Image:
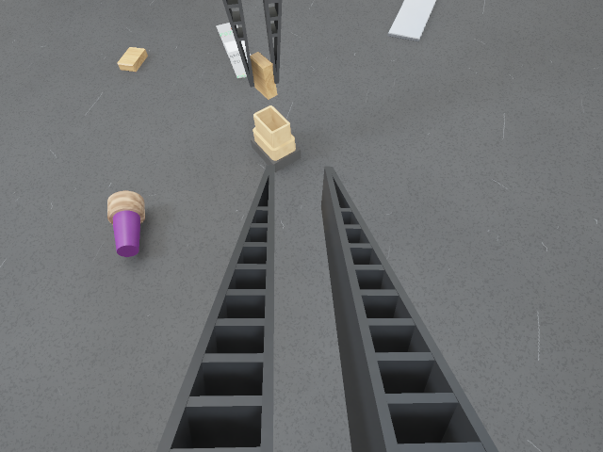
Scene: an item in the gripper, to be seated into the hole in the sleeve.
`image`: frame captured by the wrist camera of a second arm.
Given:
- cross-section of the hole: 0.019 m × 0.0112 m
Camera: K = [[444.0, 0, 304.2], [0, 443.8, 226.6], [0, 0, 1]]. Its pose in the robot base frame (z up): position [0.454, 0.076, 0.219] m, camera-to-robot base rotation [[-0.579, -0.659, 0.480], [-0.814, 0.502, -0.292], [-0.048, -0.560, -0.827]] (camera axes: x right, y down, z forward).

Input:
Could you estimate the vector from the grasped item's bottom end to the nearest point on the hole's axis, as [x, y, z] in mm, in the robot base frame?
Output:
[-4.2, 1.4, 0.0]
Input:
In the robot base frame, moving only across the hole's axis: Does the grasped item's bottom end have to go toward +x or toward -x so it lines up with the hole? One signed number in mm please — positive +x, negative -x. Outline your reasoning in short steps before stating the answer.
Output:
Move to the right ≈ 0.7 mm, along [-0.46, -0.89, 0.00]
Move away from the viewer ≈ -4.4 mm, along [0.89, -0.46, 0.00]
x: 0.7 × -0.46 + -4.4 × 0.89 = -4.2 mm
So: -4.2
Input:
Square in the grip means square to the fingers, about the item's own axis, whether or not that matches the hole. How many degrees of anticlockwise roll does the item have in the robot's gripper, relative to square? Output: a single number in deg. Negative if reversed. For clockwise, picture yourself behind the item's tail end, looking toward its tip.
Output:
27
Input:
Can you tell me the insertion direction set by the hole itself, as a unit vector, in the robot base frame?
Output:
[0.00, 0.00, -1.00]
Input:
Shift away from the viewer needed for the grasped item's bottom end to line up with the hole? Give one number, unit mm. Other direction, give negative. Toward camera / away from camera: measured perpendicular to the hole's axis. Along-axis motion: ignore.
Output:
-4.4
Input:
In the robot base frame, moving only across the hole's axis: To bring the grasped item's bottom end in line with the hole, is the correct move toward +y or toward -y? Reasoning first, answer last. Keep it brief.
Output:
Move to the right ≈ 0.7 mm, along [-0.46, -0.89, 0.00]
Move away from the viewer ≈ -4.4 mm, along [0.89, -0.46, 0.00]
y: 0.7 × -0.89 + -4.4 × -0.46 = 1.4 mm
So: +y
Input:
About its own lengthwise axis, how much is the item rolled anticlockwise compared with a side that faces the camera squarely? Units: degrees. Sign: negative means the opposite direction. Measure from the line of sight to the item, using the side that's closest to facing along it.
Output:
27
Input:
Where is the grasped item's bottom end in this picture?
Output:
[266, 92]
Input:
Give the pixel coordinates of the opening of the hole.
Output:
[271, 119]
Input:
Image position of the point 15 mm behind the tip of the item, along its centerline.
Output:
[262, 71]
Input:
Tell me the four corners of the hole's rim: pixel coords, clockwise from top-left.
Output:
[255, 114], [270, 107], [287, 123], [272, 131]
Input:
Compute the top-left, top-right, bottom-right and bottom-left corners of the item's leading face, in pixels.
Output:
[256, 88], [263, 84], [275, 95], [268, 99]
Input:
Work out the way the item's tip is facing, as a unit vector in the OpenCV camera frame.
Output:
[0.07, 0.54, 0.84]
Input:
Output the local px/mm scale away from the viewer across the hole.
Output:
1.1
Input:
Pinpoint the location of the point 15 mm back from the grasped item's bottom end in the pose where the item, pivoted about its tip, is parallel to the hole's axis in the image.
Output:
[263, 70]
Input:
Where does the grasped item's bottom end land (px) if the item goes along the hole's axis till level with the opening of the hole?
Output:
[269, 114]
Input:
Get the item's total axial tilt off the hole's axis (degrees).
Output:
2 deg
